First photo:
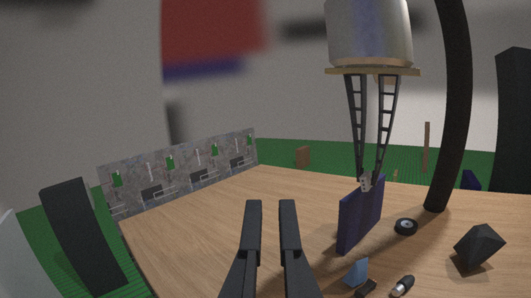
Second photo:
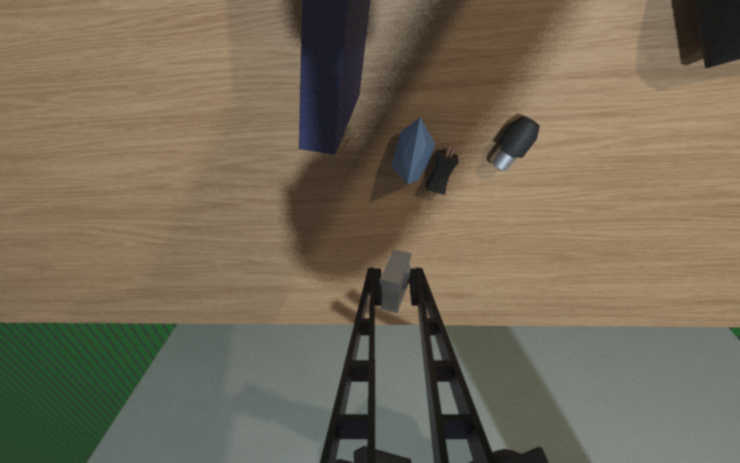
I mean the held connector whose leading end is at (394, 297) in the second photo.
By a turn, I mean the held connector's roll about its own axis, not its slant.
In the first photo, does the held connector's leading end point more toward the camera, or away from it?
Toward

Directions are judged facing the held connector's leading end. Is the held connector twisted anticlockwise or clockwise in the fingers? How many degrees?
18.6° anticlockwise
